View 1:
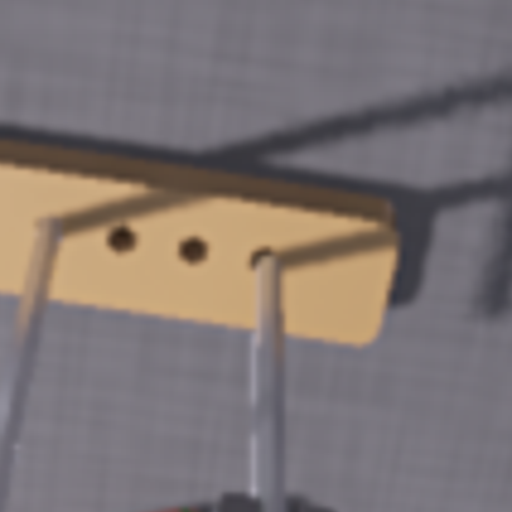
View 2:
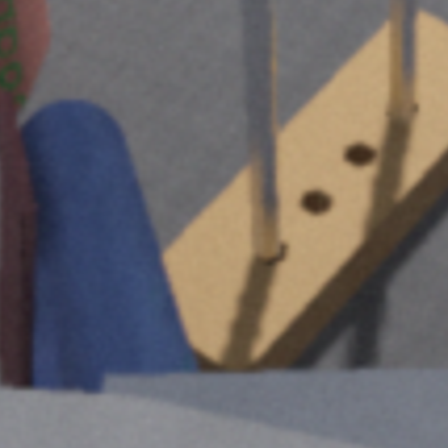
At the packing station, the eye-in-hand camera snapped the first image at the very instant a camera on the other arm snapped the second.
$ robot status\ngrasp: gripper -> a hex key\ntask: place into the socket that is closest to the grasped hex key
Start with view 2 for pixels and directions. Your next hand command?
It's lined up and straight, so guide it straight in.

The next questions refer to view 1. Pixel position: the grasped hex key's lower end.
[269, 266]

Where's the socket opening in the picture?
[264, 261]

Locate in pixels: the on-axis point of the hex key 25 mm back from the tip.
[269, 360]

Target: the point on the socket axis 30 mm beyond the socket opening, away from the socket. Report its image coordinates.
[263, 375]

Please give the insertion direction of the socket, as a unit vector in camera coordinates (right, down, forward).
[-0.04, -0.56, 0.83]

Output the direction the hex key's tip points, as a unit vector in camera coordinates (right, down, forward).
[-0.04, -0.56, 0.83]

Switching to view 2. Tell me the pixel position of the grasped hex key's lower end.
[266, 248]

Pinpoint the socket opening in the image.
[271, 250]

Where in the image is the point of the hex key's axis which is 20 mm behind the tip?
[262, 139]

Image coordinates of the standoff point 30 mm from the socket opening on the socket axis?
[264, 84]

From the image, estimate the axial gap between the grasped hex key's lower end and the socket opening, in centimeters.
0.1

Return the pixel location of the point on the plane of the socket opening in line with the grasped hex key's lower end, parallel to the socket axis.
[267, 253]

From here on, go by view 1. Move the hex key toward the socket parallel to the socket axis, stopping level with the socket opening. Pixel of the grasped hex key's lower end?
[269, 262]
